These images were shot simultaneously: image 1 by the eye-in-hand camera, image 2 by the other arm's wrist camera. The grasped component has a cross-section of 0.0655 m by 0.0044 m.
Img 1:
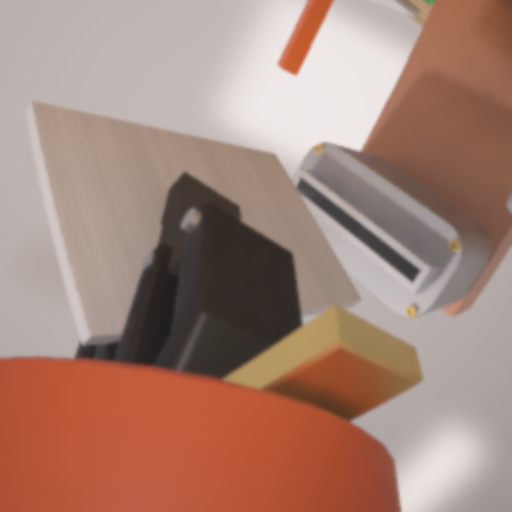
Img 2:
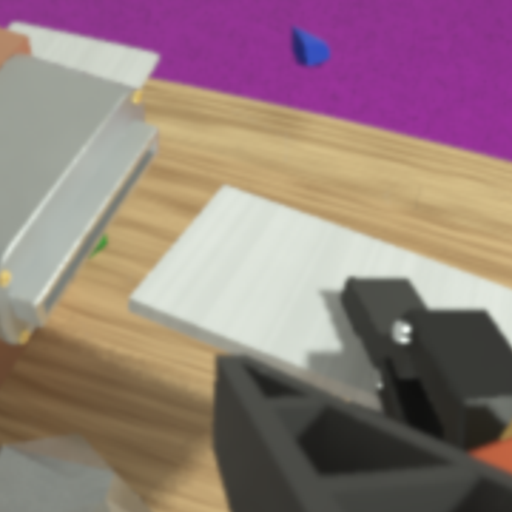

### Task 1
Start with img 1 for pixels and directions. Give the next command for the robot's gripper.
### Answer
Twist the grasped component 19 degrees counterclockwise, as seen from its tail end. Move the grasped component 2.7 mm towards the camera. Then push it straight in.
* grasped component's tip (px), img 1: (312, 225)
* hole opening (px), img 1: (353, 226)
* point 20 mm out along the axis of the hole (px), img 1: (324, 225)
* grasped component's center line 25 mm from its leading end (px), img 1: (267, 223)
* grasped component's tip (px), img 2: (180, 240)
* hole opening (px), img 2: (103, 221)
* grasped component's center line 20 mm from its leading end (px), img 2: (245, 265)
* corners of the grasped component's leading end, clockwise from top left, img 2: (223, 184), (221, 196), (127, 310), (128, 297)
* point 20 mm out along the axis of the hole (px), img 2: (165, 245)
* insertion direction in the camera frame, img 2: [-0.90, -0.34, 0.28]
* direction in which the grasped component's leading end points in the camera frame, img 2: [-0.90, -0.34, 0.28]
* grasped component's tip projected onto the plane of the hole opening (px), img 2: (106, 212)
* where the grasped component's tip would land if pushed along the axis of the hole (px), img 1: (347, 226)
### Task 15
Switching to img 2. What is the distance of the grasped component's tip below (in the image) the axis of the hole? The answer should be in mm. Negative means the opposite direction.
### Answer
-2.7
